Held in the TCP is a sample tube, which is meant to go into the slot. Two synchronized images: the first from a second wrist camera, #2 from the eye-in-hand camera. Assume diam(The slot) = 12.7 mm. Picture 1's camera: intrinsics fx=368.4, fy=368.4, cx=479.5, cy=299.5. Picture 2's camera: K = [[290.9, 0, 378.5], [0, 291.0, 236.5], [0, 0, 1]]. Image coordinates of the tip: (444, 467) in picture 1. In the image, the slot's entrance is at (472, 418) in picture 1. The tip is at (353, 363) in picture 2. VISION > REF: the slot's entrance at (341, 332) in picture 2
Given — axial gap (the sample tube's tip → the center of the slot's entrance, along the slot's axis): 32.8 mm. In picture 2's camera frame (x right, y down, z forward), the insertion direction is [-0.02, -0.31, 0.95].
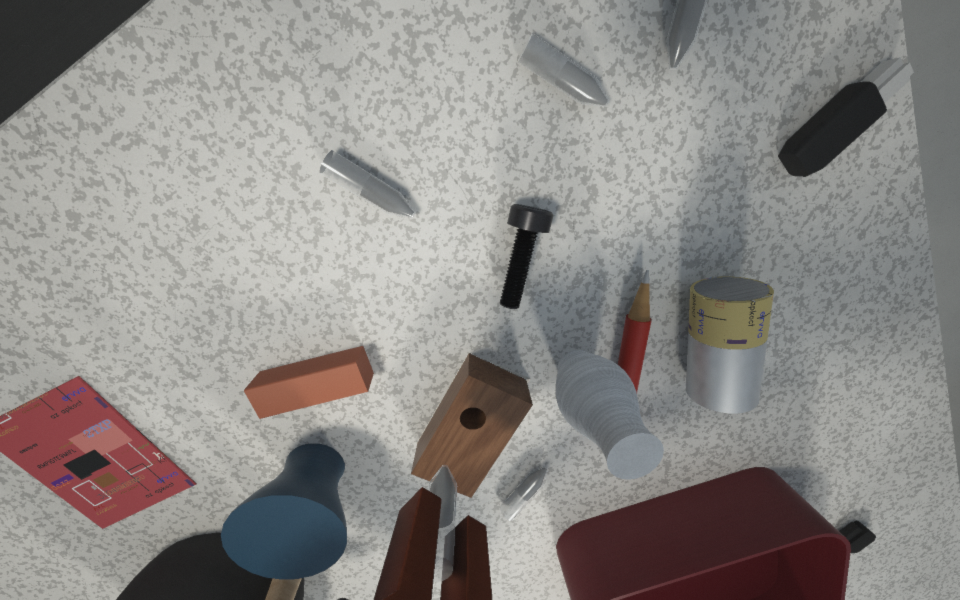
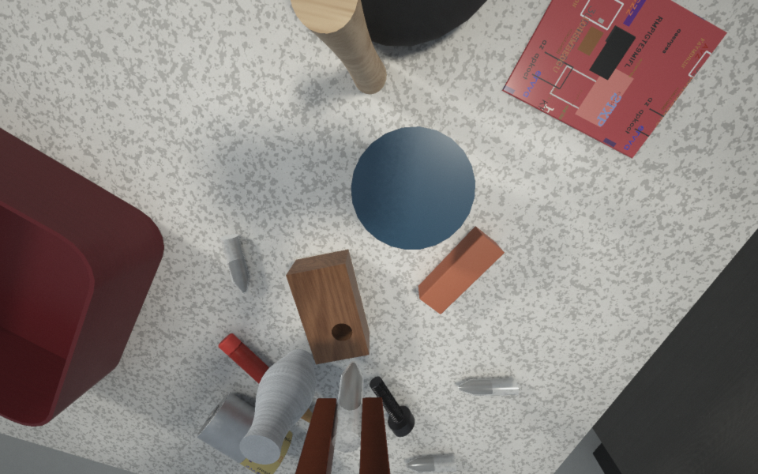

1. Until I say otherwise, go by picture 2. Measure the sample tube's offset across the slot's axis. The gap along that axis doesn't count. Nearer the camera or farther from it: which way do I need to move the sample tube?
Farther from it.
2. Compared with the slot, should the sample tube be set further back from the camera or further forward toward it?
Further back
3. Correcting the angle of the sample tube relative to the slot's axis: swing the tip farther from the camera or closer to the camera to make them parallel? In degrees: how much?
0°
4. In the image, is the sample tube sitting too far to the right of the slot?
Yes
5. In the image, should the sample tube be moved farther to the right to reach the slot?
No
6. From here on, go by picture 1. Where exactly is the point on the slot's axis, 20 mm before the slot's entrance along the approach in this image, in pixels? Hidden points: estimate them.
(472, 447)
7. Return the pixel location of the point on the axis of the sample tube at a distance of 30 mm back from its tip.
(437, 537)
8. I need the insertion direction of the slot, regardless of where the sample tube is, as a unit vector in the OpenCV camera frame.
[-0.02, -0.31, 0.95]
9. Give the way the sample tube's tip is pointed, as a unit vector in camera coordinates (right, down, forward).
[-0.02, -0.31, 0.95]
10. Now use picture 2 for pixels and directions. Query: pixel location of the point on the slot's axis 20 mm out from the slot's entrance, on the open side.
(338, 355)
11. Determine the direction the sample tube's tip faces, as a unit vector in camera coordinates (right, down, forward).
[-0.02, -0.31, 0.95]
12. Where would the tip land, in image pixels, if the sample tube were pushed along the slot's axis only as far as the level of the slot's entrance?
(357, 323)
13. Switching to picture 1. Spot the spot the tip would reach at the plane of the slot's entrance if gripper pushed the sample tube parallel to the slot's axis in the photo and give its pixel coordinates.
(449, 416)
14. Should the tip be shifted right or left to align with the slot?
right
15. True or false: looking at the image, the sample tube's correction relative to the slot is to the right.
True
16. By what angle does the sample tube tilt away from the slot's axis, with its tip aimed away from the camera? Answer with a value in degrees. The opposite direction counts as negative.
0
